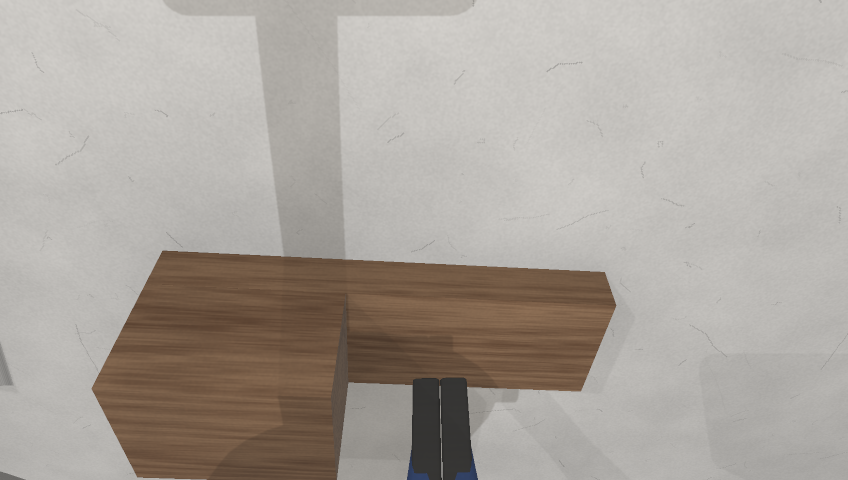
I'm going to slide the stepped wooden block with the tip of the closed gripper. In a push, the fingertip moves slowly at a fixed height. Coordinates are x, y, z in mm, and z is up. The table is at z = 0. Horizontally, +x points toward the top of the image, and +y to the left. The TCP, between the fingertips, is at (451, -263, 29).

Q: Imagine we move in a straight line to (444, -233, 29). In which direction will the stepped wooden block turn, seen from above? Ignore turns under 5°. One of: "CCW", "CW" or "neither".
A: neither

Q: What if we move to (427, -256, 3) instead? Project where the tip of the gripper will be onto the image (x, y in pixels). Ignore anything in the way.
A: (415, 364)
